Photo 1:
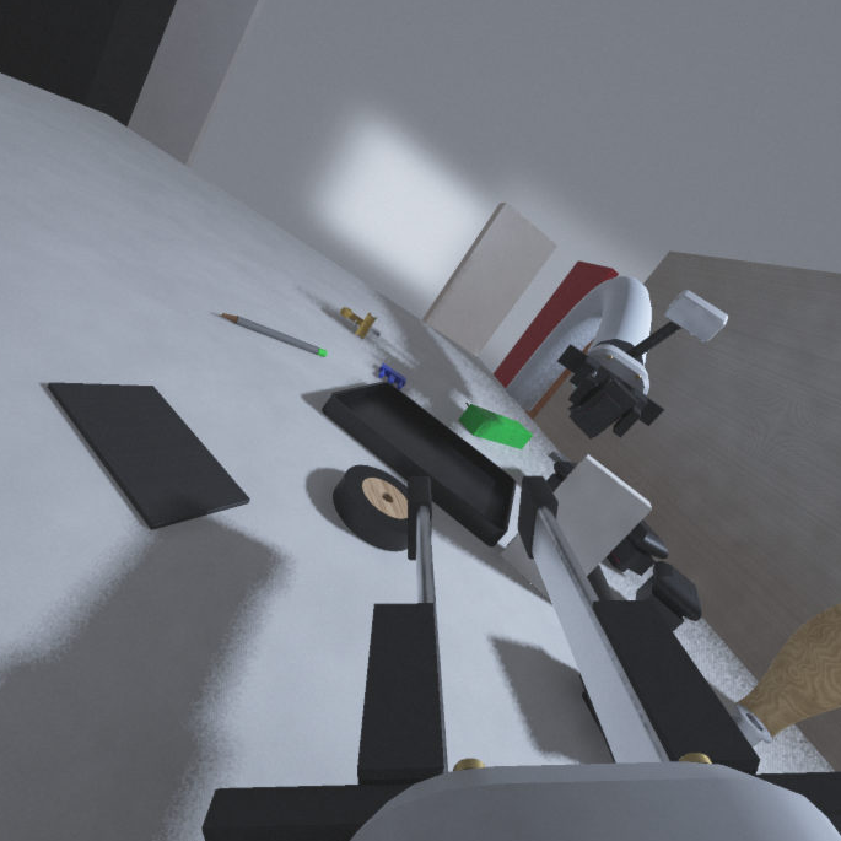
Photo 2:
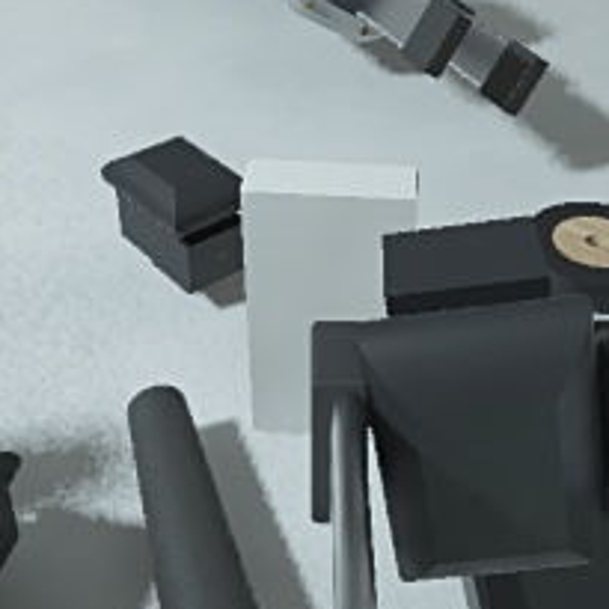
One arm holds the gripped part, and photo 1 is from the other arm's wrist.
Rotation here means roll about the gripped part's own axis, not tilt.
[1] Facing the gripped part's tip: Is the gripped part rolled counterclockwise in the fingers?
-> No

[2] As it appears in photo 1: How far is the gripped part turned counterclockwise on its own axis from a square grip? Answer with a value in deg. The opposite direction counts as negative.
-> -9.7

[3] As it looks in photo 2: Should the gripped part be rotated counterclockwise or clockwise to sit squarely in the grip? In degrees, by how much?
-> 9.7° clockwise

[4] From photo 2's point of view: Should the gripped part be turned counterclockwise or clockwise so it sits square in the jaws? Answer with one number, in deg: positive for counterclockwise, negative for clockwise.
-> -9.7
